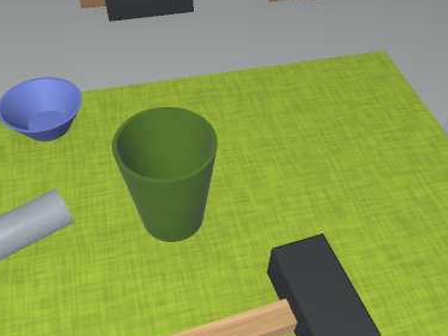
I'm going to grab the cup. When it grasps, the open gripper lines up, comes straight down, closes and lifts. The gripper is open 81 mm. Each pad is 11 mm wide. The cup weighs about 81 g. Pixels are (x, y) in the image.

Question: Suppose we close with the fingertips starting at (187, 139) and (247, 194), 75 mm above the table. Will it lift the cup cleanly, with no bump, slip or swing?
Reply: No
